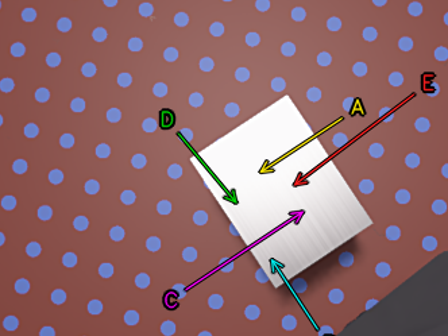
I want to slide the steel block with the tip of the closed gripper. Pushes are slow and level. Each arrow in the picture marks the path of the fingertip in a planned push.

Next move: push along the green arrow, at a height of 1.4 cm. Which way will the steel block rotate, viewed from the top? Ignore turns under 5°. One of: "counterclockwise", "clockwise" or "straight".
counterclockwise
